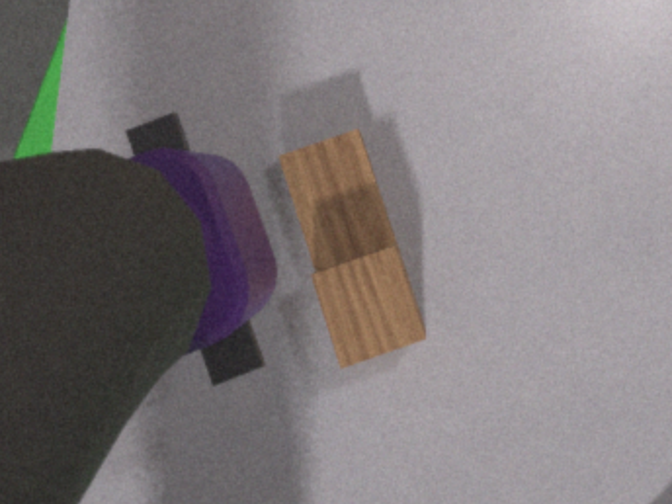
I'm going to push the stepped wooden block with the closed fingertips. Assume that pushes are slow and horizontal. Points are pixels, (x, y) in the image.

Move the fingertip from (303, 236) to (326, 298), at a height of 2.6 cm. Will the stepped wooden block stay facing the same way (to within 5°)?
No.
